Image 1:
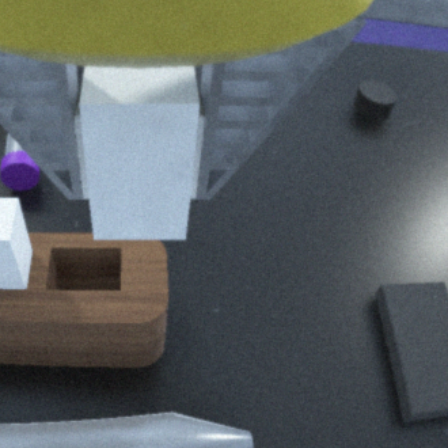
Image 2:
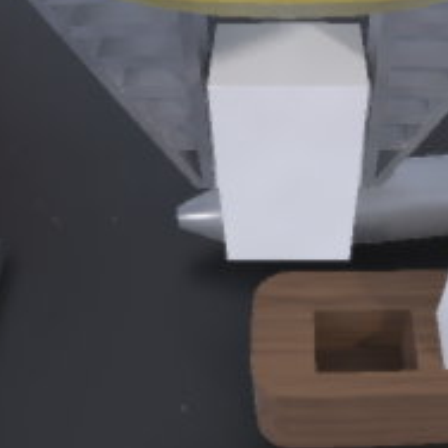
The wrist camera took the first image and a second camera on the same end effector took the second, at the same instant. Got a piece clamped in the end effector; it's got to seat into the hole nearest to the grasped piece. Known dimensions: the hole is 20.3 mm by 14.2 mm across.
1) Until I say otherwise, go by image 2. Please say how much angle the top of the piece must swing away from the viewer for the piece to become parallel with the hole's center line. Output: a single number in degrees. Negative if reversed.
0

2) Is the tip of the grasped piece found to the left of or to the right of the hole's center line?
Left

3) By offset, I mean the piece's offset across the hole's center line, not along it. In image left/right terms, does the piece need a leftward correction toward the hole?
No

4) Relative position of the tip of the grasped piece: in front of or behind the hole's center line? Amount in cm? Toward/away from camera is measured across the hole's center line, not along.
0.39 cm behind

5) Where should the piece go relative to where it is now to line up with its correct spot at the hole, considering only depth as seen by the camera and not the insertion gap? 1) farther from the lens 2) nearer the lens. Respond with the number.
2
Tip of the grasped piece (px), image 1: [139, 215]
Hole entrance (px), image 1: [84, 268]
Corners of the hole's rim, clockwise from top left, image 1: [50, 247], [121, 247], [120, 290], [45, 289]
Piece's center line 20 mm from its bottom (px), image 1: [139, 149]
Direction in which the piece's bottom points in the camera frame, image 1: [-0.01, 0.67, 0.74]
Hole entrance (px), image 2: [365, 340]
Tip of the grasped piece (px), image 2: [288, 227]
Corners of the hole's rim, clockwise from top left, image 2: [313, 311], [411, 309], [418, 370], [315, 373]
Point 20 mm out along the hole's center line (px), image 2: [375, 286]
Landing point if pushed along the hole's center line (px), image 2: [288, 317]
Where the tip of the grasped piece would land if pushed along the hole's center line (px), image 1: [139, 286]

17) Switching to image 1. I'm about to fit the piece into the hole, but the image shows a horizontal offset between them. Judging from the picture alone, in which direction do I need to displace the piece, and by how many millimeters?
Left, 14.7 mm.

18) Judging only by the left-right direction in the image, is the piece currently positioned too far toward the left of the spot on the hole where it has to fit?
No
